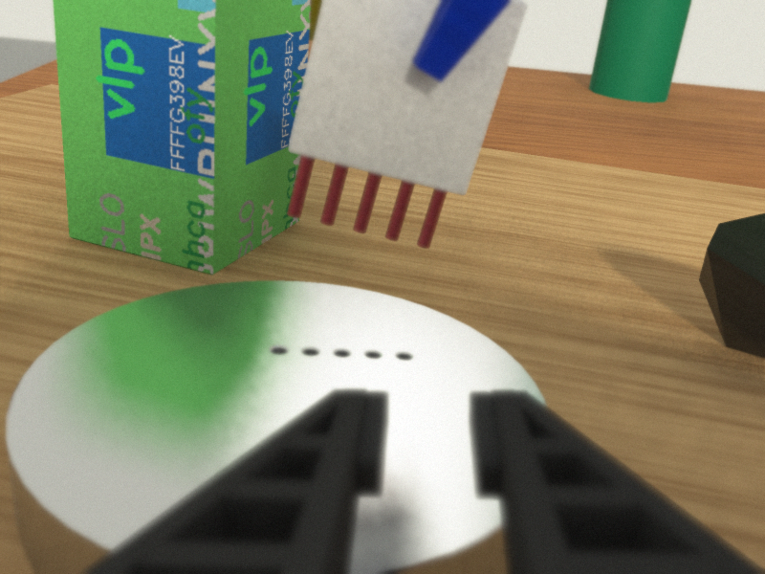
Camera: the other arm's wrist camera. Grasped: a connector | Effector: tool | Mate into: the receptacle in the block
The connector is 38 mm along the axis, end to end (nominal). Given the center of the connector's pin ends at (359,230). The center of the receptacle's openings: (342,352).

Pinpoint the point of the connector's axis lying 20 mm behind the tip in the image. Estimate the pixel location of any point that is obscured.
(395,102)
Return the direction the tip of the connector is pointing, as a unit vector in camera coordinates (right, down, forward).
[-0.27, 0.88, 0.38]
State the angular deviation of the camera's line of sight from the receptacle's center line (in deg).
60.9
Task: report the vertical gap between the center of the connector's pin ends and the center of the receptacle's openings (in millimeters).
21.3
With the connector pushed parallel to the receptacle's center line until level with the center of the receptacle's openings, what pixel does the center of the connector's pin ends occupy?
(348,352)
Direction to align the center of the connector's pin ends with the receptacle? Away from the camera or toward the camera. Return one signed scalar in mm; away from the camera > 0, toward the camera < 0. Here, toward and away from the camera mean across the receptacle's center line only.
-0.2
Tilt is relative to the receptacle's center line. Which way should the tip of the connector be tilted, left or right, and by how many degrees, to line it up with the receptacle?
Right, 10.1 degrees
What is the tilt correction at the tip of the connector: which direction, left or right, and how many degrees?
Right, 10.1°
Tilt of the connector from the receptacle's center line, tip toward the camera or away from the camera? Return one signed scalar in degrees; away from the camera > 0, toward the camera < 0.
-0.9
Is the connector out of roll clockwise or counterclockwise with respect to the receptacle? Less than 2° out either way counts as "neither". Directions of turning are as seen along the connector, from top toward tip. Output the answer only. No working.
neither
